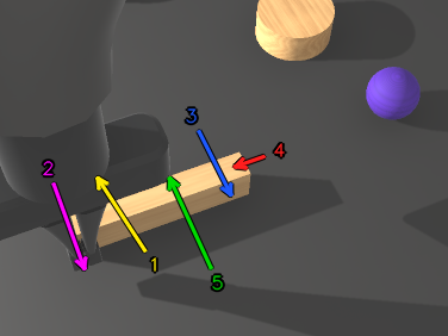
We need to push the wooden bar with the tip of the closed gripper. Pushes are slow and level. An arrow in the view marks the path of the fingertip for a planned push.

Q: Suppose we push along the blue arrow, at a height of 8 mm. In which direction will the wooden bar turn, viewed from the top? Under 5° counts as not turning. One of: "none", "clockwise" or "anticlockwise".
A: clockwise

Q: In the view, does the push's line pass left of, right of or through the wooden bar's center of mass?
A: Right of it

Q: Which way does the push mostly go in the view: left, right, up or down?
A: down

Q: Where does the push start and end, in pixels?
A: From (199, 131) to (230, 194)
